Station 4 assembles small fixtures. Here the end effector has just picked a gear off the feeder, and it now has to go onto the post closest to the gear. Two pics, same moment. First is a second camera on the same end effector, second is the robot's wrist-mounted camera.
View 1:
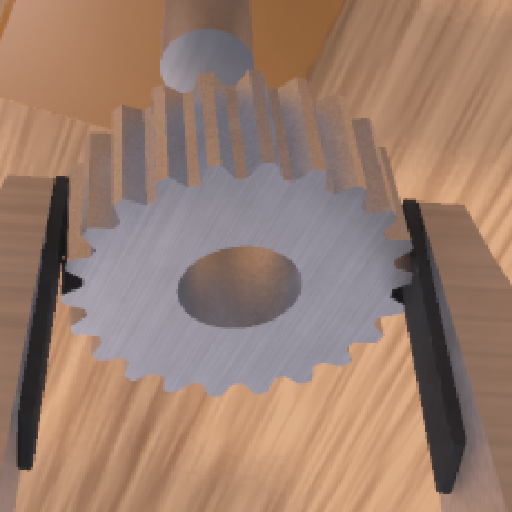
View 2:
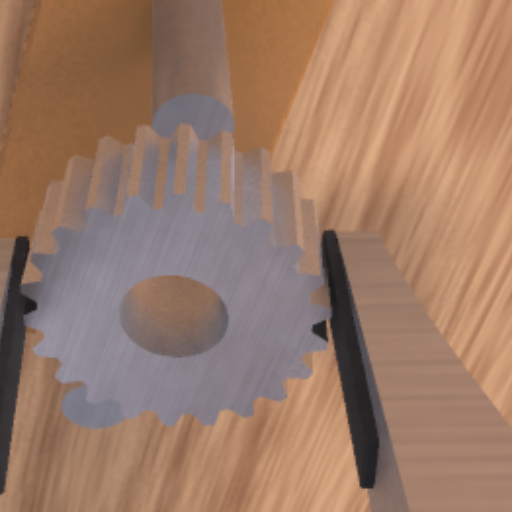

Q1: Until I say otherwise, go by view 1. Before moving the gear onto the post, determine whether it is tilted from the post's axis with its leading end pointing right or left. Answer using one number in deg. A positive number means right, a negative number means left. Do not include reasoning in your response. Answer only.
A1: -4
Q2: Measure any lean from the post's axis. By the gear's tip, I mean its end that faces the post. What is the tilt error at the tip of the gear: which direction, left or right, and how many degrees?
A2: Left, 4°
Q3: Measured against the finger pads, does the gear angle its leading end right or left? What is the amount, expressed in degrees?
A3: 4° left
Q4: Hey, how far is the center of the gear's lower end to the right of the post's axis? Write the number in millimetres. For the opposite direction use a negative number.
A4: 2.4
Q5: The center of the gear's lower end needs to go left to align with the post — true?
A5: yes
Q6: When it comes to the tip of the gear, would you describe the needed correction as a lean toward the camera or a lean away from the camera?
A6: Away
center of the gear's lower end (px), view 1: (229, 192)
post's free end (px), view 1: (207, 67)
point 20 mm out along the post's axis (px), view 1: (207, 182)
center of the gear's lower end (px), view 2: (179, 240)
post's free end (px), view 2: (193, 126)
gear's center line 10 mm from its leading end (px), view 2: (174, 301)
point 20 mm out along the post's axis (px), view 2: (198, 232)
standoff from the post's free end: 21.2 mm
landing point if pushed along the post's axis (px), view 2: (176, 126)
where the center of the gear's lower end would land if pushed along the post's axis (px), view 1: (226, 68)
